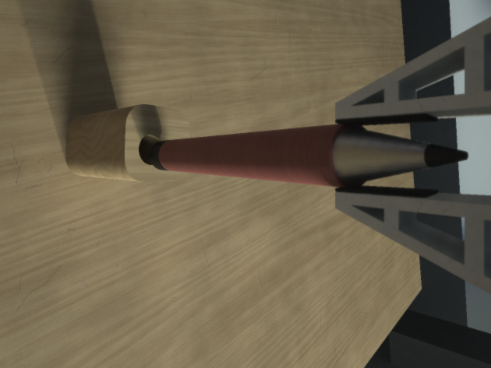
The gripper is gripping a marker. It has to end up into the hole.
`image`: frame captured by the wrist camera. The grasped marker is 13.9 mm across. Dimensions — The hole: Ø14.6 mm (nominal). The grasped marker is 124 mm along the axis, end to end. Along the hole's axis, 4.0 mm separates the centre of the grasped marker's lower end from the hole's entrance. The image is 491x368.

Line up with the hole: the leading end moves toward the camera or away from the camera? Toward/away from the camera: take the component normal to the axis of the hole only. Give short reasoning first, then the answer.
Leading end at (162, 155), hole at (151, 149)
Gap along the axis ≈ 4.0 mm
Pushed straight in, it lands at (157, 155)
Its miss has a component of 5.7 px away from the camera
Scale that way ≈ 1.7 px/mm
Offset = 5.7 / 1.7 = 3.4 mm
Final answer: toward
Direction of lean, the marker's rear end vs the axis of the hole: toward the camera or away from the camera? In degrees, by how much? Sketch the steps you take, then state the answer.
If it were straight, the marker would be seen about 37° from end-on
It's seen about 23° from end-on
Its rear end leans 37 - 23 = 14° toward the camera, so its leading end points away from the camera
Final answer: 14 degrees toward
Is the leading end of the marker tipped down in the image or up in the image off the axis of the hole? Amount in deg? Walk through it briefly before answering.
Leading end at (162, 155)
50 mm back along its center line: (218, 155)
If it were straight, that would be at (246, 155)
The difference has a component of 0.4 px up in the image
At about 2.82 px/mm, that's 0.4 / 2.82 = 0.1 mm
Its rear end leans asin(0.1 / 50) = 0° that way
Final answer: 0 degrees
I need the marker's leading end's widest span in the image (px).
25
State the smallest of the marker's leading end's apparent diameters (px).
23
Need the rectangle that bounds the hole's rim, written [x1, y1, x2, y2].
[138, 134, 163, 164]
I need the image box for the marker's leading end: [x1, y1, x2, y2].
[150, 142, 173, 167]
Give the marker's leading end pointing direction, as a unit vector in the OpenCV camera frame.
[-0.43, 0.00, 0.90]
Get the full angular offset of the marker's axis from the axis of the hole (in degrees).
15
